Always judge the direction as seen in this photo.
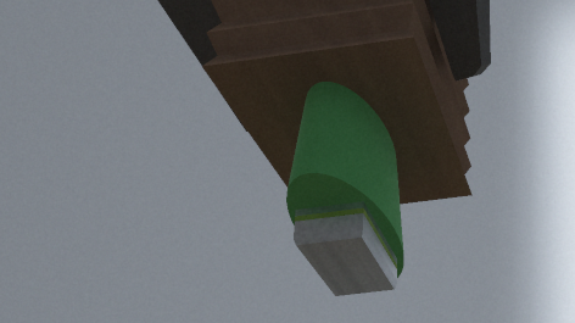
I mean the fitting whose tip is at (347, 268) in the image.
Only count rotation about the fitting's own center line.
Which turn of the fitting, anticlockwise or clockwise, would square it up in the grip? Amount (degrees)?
Anticlockwise, 11°
